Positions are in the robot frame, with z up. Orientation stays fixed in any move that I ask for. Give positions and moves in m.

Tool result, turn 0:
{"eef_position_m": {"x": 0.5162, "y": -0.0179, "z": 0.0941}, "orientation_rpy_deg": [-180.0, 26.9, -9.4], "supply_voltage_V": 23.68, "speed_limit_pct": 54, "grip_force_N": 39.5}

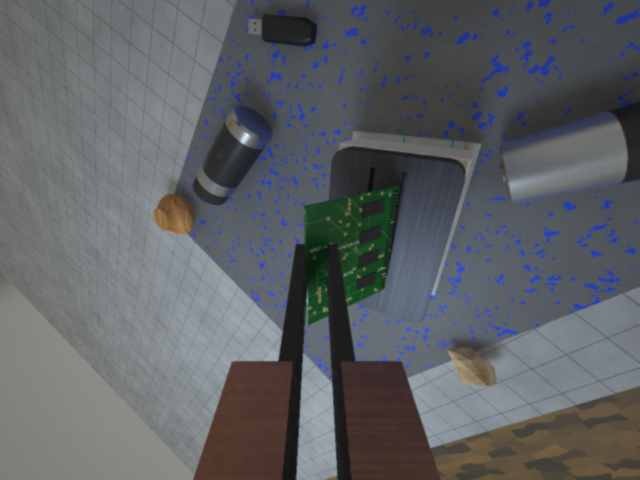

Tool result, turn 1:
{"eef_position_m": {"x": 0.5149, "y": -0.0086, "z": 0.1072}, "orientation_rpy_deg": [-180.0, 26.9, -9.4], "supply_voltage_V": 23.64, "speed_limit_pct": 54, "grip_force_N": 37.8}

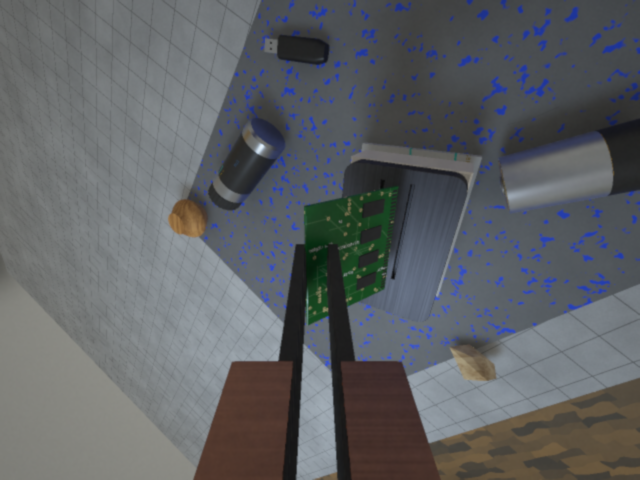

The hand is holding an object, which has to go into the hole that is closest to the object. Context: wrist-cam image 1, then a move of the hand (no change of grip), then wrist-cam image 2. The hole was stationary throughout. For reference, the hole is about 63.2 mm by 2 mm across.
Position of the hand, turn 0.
{"x": 0.5162, "y": -0.0179, "z": 0.0941}
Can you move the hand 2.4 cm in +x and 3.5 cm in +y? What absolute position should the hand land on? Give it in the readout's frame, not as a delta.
{"x": 0.5389, "y": 0.0264, "z": 0.1072}
